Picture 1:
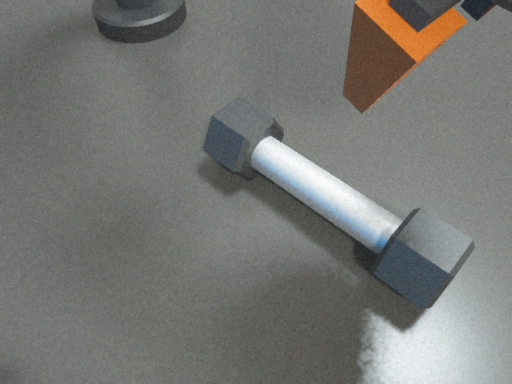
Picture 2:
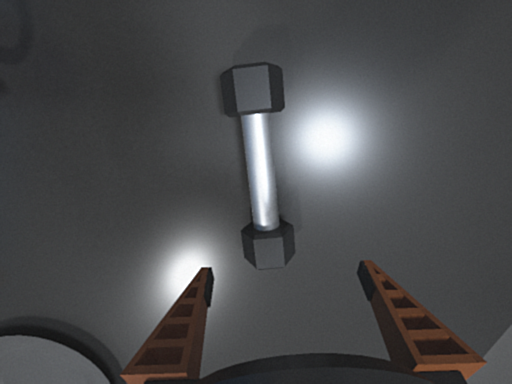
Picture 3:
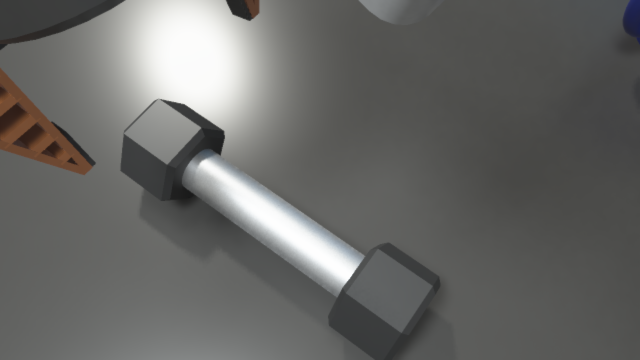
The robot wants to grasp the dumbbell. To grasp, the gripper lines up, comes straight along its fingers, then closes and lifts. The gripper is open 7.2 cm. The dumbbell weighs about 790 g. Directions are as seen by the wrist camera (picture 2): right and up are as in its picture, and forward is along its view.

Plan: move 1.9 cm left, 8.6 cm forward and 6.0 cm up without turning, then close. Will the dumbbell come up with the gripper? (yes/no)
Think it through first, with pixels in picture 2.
Open fingertips: (207, 169) and (292, 165)
Their height above the table: 3.1 cm
Way in: clear.
The fingers overlap it by 0.5 cm from their tips.
They meet a corner or a slope.
That's too steep for friction to hold.
Answer: no

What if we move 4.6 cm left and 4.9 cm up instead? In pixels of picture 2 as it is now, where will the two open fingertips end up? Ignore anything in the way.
(121, 174) and (264, 166)

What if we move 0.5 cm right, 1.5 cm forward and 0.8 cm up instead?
(226, 249) and (356, 243)

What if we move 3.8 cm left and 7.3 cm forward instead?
(181, 243) and (271, 238)

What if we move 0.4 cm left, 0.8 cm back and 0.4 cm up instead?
(200, 269) and (355, 262)

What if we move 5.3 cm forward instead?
(225, 248) and (327, 244)

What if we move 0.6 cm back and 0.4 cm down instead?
(211, 286) and (364, 279)

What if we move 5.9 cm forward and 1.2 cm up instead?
(227, 230) and (324, 225)
